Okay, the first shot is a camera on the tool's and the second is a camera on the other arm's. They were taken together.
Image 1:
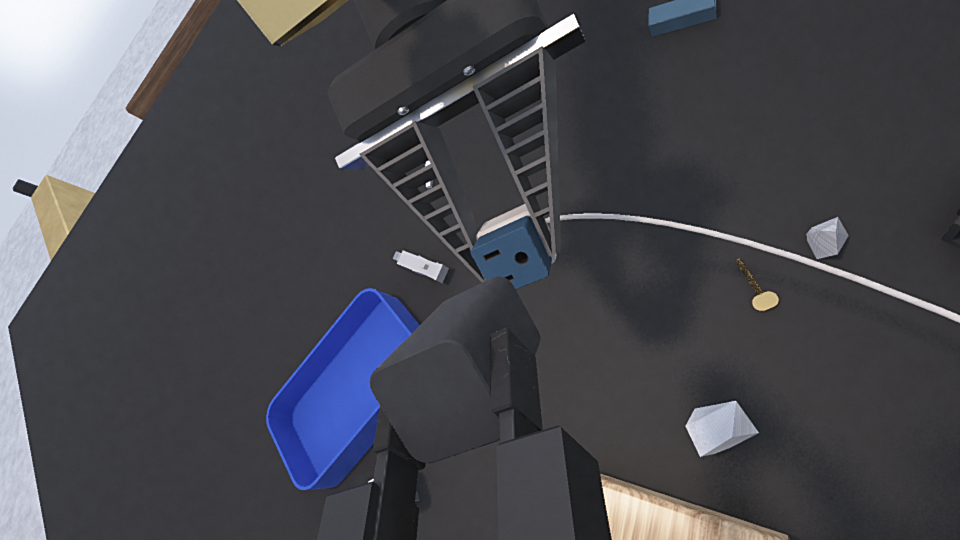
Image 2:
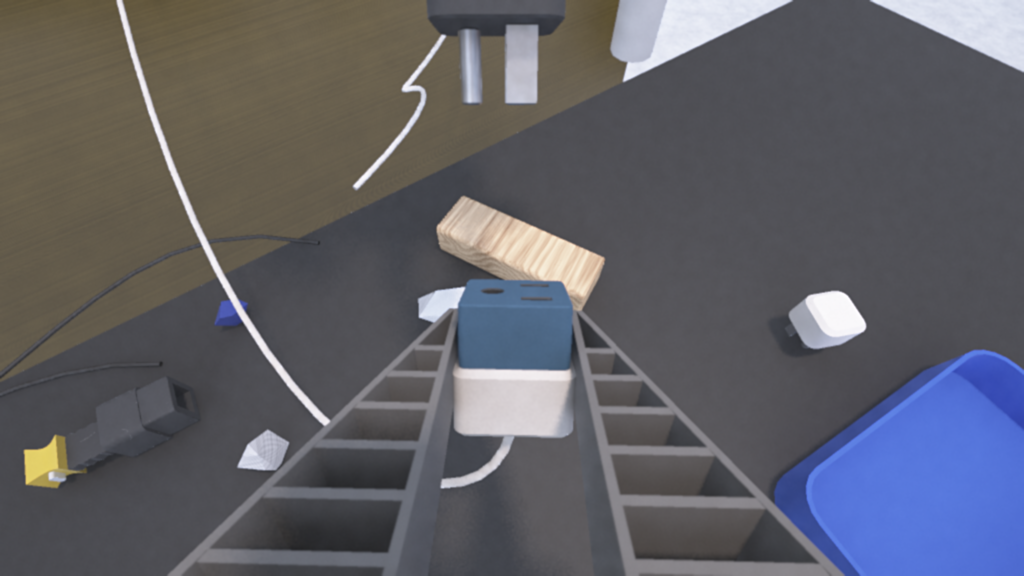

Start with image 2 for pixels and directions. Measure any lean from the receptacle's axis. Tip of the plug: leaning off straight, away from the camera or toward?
Away

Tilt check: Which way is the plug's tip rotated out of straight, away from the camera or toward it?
The tip is rotated 8° away from the camera.

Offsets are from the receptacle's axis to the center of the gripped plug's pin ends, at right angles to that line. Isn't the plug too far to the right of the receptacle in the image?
No
